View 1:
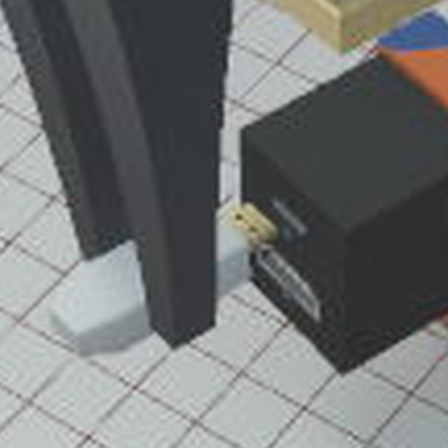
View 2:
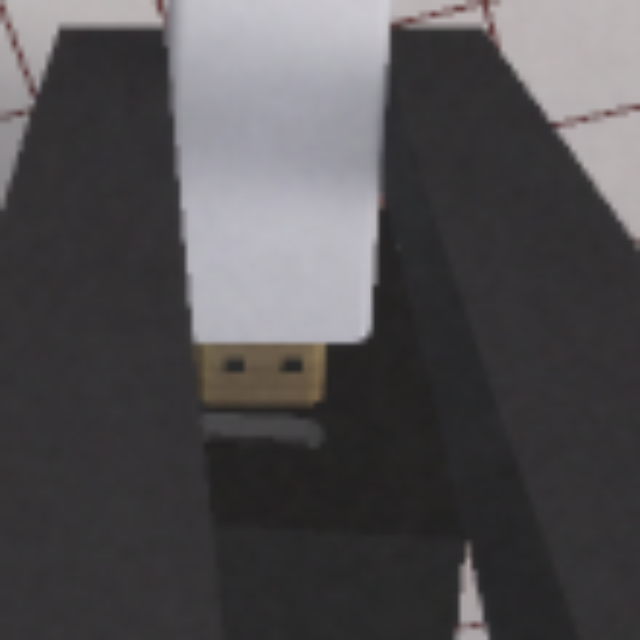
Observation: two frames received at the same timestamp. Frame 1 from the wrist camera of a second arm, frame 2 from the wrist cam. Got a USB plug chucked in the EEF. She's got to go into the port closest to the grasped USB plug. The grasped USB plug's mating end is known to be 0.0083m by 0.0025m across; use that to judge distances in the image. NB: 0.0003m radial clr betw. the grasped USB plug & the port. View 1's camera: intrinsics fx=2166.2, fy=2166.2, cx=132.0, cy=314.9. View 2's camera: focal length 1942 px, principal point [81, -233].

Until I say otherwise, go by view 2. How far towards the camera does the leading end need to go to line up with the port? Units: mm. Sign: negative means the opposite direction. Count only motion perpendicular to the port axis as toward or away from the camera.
-2.0

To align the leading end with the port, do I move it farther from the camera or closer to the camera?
Farther
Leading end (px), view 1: [263, 219]
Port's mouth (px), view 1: [287, 214]
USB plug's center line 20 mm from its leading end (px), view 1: [157, 278]
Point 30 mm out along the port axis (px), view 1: [129, 303]
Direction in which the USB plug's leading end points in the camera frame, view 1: [0.83, -0.47, 0.32]
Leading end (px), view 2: [259, 394]
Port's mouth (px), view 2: [257, 431]
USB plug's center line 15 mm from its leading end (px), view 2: [267, 195]
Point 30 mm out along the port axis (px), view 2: [273, 31]
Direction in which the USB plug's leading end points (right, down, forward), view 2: [0.00, 0.93, 0.37]
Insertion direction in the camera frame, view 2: [0.00, 0.93, 0.37]
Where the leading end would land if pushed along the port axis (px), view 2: [256, 452]
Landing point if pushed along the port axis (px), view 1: [287, 205]
